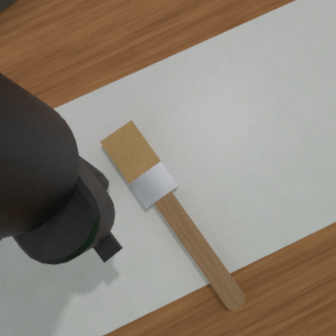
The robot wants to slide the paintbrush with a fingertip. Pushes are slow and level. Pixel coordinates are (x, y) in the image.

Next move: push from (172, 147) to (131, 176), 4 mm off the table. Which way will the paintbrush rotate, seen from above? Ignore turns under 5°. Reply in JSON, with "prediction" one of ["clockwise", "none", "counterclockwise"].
{"prediction": "counterclockwise"}

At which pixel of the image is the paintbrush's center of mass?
(167, 203)

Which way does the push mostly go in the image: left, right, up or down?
left
